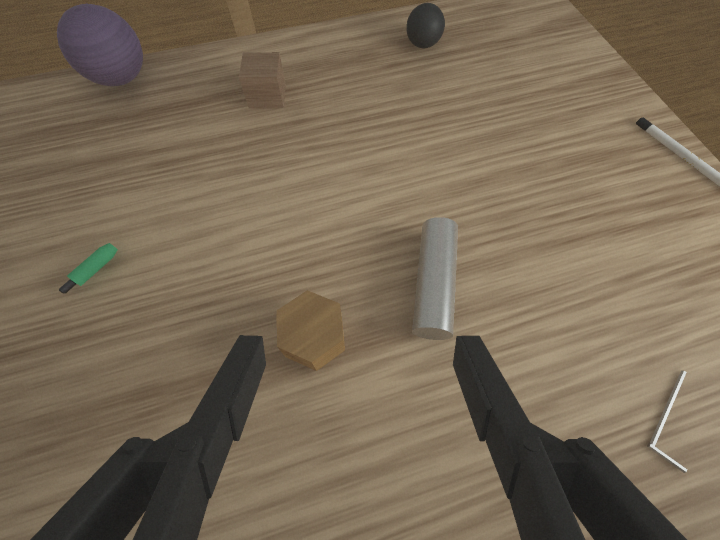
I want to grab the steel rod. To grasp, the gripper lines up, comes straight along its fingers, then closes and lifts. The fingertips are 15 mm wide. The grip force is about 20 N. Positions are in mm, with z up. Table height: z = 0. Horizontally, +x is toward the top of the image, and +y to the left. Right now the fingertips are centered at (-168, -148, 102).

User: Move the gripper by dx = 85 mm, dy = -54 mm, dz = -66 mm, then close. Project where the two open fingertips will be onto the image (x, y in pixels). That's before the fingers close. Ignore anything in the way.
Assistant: (378, 249) and (496, 249)

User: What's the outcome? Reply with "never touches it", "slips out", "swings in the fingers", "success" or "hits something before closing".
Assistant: never touches it

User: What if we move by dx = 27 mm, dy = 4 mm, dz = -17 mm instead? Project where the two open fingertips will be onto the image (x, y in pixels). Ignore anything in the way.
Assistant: (271, 303) and (433, 304)

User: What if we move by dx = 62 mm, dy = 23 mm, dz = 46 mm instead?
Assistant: (196, 163) and (404, 163)

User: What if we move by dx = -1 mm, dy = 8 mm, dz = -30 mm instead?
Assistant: (261, 366) and (423, 366)

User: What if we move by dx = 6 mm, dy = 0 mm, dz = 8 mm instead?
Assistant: (261, 331) and (457, 331)
